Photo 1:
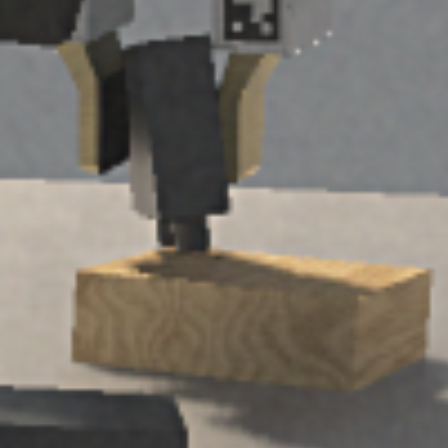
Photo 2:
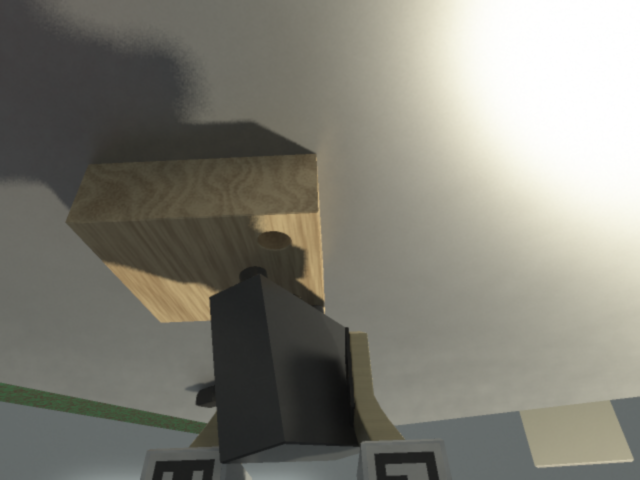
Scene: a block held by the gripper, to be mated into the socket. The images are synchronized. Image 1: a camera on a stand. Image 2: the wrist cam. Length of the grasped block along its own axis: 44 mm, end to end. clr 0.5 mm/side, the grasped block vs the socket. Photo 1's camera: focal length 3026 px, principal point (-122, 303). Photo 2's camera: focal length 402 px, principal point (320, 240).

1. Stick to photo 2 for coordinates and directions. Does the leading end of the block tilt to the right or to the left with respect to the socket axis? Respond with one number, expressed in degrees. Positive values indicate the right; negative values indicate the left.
-10
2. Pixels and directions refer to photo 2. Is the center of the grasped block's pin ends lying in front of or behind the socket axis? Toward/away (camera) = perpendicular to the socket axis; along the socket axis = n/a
behind
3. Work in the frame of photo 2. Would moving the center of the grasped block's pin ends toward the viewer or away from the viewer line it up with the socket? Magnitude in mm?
toward, 7.0 mm
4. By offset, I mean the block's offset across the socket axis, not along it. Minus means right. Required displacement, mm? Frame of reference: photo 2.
1.3 mm
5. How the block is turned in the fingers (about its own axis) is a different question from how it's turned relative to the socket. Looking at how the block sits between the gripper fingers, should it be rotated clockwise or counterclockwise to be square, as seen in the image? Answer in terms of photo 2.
Clockwise
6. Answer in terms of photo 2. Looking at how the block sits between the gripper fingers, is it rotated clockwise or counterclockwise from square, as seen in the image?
Counterclockwise
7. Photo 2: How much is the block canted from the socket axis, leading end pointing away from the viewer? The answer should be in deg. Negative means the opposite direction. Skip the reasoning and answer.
1
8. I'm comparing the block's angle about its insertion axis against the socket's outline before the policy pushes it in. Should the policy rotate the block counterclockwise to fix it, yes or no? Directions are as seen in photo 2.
No.
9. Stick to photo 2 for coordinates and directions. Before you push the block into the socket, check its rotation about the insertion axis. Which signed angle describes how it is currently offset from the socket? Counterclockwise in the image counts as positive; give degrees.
+25°
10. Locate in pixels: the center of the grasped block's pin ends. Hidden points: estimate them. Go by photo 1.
(184, 247)
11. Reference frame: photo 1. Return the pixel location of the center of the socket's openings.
(175, 262)
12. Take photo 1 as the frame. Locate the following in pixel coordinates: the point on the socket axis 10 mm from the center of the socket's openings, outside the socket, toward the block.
(177, 216)
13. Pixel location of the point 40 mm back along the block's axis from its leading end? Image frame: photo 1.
(162, 62)
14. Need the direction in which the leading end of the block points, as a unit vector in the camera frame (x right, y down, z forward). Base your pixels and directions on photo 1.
[0.12, 0.99, 0.06]
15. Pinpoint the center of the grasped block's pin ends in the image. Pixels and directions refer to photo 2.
(285, 292)
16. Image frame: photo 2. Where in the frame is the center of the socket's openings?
(281, 274)
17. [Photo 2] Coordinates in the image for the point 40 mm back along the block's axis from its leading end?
(312, 435)
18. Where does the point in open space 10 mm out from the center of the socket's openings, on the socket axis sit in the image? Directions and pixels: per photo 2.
(280, 305)
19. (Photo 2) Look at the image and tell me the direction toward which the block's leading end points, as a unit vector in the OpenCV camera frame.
[-0.21, -0.81, 0.55]
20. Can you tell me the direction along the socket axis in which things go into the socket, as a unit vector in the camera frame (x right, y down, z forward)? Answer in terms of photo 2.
[-0.03, -0.83, 0.56]
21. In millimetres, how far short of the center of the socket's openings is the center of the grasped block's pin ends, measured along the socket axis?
2.5 mm
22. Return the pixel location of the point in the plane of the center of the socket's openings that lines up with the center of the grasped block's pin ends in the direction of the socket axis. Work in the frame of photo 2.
(285, 285)
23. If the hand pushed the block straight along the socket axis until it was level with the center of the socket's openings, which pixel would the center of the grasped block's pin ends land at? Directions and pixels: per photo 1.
(183, 259)
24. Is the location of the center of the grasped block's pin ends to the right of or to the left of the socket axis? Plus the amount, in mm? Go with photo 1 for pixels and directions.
right, 1.8 mm
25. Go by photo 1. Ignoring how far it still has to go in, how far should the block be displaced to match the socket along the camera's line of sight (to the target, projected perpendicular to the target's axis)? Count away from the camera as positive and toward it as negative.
-6.9 mm
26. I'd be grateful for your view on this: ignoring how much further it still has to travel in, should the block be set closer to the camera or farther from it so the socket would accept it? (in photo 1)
closer
